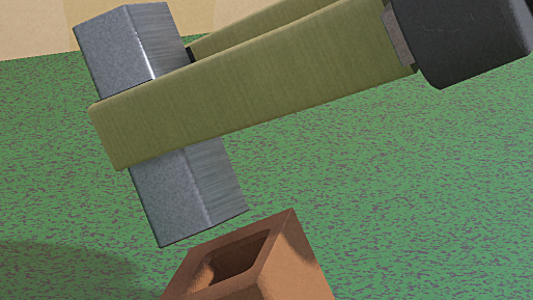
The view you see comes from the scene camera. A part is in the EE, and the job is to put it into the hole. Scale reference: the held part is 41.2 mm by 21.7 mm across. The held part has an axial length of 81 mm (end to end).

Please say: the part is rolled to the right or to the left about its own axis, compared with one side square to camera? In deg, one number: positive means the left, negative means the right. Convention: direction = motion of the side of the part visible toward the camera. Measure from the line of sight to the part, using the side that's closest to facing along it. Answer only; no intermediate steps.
21
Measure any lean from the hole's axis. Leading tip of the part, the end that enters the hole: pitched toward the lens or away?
Toward the lens
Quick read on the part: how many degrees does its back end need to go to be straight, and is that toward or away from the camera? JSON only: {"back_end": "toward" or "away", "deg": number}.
{"back_end": "toward", "deg": 11}
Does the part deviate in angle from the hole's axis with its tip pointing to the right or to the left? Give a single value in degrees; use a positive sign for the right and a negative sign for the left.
-3
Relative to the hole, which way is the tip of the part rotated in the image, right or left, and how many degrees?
Left, 3 degrees
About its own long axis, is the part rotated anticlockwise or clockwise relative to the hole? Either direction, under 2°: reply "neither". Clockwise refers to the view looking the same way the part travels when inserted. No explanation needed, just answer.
Clockwise
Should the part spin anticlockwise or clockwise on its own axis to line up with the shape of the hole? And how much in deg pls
4° anticlockwise
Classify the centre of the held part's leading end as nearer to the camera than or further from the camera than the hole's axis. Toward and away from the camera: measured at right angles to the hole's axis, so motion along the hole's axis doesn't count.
Further
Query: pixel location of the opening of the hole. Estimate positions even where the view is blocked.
[227, 260]
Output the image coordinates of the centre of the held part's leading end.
[205, 229]
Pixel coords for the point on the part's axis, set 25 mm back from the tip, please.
[179, 162]
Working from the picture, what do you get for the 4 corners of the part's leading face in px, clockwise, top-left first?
[159, 249], [198, 230], [249, 210], [213, 227]
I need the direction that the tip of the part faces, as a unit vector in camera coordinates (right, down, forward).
[0.38, 0.93, -0.05]
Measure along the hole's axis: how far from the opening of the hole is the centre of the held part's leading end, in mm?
10.5 mm
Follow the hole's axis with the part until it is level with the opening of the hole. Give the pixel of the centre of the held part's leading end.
[218, 256]
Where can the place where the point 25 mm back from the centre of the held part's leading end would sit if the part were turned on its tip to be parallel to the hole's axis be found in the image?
[175, 164]
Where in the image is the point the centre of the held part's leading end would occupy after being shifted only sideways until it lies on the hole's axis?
[214, 233]
